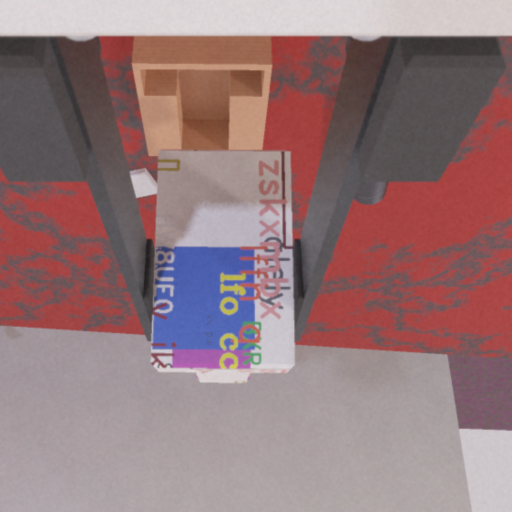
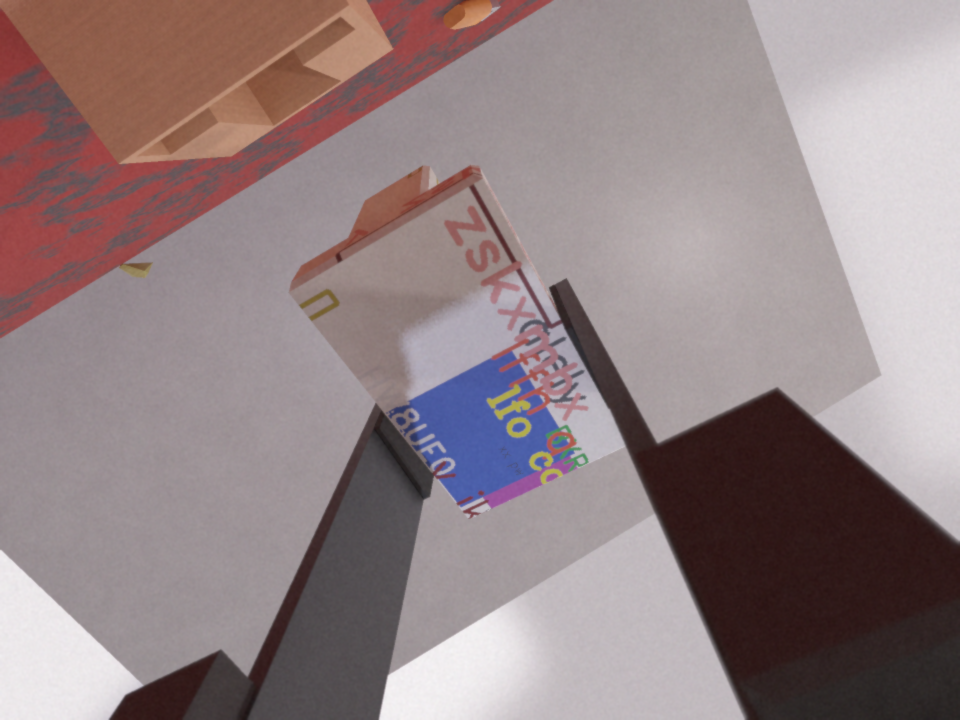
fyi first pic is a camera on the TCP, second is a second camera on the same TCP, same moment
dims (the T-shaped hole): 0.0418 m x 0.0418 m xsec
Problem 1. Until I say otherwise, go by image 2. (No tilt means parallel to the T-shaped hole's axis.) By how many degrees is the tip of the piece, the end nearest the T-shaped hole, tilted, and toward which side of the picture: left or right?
2° to the left
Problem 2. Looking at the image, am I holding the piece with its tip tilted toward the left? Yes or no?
Yes
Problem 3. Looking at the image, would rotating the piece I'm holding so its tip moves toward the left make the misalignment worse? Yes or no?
Yes
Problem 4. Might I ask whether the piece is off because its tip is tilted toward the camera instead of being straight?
Yes
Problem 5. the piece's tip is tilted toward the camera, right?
yes
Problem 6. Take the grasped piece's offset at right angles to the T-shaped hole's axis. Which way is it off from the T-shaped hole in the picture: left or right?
Right
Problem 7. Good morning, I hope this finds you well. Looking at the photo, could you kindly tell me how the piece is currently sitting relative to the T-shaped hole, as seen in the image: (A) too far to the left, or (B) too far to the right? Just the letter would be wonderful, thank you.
B
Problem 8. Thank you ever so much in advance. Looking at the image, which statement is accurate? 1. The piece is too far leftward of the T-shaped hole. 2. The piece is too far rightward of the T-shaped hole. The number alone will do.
2
